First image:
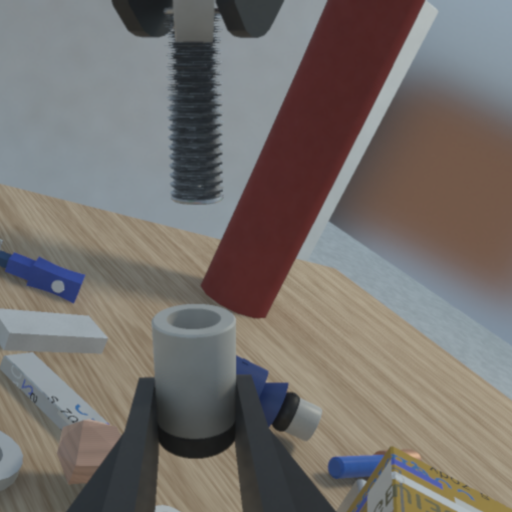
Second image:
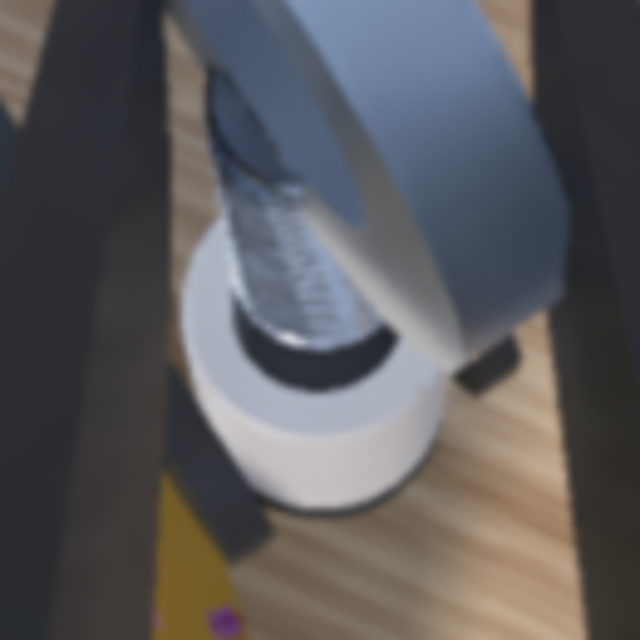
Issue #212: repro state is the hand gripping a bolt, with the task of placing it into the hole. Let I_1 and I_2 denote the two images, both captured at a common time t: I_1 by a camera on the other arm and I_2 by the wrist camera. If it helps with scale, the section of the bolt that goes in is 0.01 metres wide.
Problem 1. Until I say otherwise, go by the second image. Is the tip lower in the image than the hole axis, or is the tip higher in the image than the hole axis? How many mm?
Lower, 2.8 mm
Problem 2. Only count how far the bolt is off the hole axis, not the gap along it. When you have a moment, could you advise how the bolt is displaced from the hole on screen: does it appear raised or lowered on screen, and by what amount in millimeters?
Lowered, 2.8 mm
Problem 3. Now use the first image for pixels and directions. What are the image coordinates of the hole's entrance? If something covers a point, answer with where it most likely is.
[193, 318]
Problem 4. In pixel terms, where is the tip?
[197, 199]
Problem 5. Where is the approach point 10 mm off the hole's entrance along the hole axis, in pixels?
[192, 269]
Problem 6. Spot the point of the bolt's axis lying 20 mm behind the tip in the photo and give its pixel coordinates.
[194, 79]
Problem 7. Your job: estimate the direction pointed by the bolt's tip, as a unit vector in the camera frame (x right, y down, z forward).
[0.00, 0.90, 0.44]
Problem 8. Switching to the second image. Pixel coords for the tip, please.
[322, 259]
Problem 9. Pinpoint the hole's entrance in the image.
[318, 305]
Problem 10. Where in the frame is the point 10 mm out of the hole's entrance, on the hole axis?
[316, 265]
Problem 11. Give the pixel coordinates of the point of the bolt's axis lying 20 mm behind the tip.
[317, 155]
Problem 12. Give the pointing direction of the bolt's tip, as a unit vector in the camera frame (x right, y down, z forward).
[-0.05, 0.37, 0.93]
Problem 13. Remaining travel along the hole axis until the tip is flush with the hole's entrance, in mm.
22.4 mm
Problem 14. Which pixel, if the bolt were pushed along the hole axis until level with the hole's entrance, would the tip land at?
[326, 351]
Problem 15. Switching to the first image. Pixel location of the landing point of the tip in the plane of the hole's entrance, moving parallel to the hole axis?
[199, 313]
